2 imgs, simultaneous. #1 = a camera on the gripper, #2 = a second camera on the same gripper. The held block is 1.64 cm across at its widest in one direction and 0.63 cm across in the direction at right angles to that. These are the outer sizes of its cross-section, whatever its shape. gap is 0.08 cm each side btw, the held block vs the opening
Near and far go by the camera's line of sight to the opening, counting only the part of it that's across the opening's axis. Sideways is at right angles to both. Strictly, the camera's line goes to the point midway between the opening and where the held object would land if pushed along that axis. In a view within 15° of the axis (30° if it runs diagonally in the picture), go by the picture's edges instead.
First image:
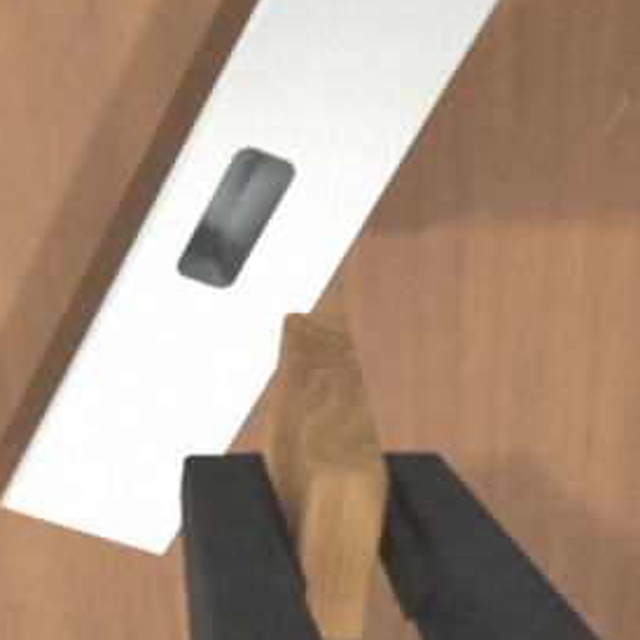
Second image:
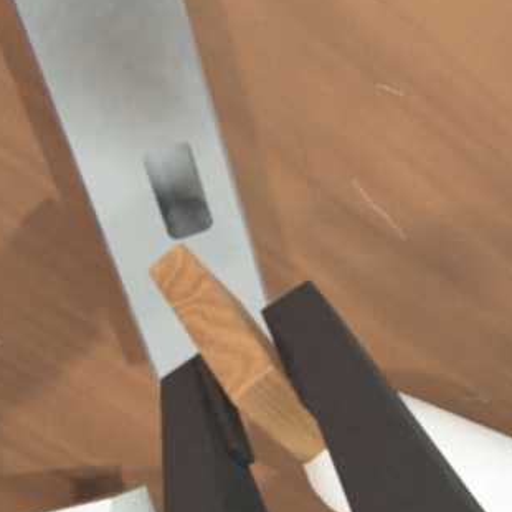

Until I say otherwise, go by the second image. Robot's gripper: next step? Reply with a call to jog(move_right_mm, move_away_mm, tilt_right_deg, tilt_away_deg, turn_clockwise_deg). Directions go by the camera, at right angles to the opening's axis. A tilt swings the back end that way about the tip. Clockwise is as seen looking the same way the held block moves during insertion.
jog(2.5, 2.4, -10, -1, 21)
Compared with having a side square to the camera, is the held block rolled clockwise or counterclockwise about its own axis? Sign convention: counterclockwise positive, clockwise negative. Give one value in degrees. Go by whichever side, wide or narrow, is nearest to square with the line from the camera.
+8
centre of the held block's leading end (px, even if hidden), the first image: (304, 385)
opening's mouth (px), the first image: (234, 220)
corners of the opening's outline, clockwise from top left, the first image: (240, 141), (302, 165), (229, 294), (169, 273)
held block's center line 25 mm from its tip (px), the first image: (330, 528)
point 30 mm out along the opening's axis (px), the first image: (293, 358)
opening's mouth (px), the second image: (179, 192)
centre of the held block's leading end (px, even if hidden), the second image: (195, 287)
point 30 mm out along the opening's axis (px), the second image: (217, 295)
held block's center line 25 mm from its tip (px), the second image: (273, 396)
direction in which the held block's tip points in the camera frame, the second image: [-0.21, -0.48, 0.85]
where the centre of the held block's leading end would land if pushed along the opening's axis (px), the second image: (160, 185)
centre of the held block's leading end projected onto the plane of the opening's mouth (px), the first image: (244, 244)
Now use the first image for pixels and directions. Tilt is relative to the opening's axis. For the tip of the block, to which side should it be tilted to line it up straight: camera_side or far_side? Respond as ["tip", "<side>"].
["tip", "camera_side"]
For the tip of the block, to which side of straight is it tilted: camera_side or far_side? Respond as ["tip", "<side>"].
["tip", "far_side"]
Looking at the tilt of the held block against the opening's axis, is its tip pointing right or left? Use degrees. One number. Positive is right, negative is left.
+6
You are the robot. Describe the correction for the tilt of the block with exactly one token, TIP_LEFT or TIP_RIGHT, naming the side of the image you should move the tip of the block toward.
TIP_LEFT
